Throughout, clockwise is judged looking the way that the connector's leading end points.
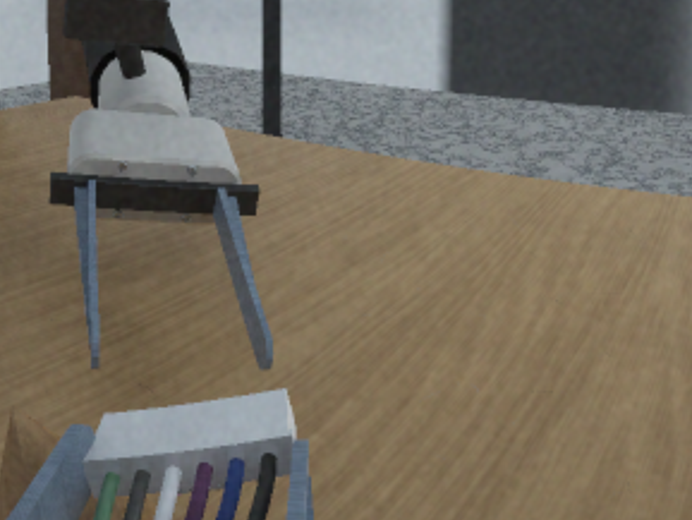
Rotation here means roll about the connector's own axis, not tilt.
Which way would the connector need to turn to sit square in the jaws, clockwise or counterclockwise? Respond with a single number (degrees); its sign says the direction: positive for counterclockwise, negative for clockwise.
-11

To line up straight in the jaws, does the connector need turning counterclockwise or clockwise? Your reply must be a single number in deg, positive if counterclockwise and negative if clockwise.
-11
